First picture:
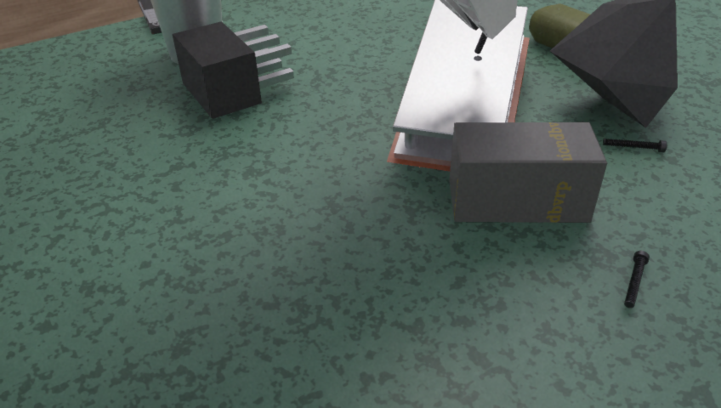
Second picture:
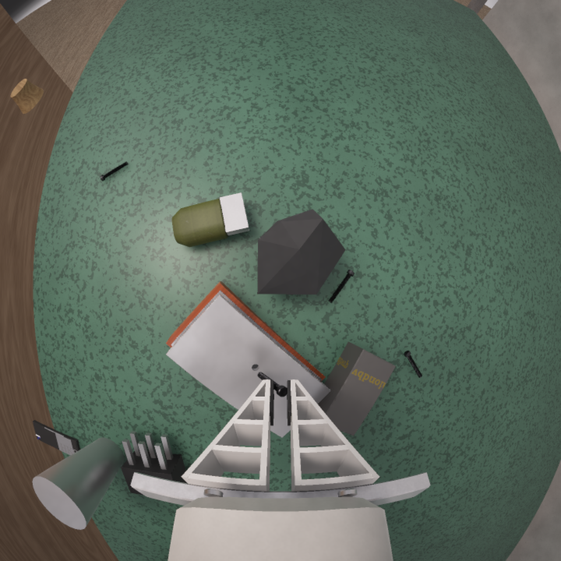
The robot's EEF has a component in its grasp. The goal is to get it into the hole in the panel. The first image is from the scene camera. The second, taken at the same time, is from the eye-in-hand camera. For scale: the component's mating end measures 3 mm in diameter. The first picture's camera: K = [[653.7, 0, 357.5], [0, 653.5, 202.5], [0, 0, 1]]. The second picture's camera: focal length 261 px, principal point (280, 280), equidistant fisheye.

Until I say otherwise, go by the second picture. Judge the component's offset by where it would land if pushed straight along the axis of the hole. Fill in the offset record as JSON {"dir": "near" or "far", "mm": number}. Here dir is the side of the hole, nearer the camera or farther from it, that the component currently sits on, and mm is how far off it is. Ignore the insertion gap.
{"dir": "far", "mm": 2.0}
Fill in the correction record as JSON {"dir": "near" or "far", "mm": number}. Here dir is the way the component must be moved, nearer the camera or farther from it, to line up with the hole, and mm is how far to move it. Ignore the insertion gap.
{"dir": "near", "mm": 2.0}
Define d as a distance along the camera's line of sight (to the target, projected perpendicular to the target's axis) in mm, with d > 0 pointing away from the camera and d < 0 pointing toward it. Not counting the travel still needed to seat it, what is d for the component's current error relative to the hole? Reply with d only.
2.0
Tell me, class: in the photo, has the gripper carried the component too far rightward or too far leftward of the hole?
It has carried it too far rightward.
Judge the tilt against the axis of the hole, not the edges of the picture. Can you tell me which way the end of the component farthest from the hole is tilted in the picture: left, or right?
Right
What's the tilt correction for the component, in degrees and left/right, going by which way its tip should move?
16° right
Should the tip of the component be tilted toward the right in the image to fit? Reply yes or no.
yes
